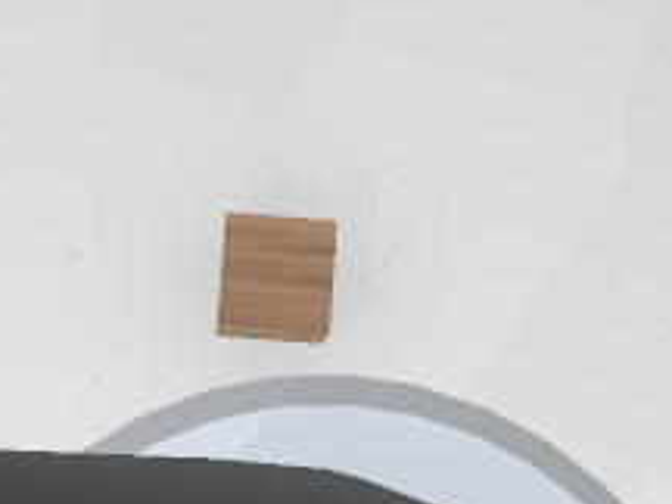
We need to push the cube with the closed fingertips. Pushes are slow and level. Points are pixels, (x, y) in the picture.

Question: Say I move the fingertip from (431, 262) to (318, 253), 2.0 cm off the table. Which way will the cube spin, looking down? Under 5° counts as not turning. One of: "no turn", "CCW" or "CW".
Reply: CCW
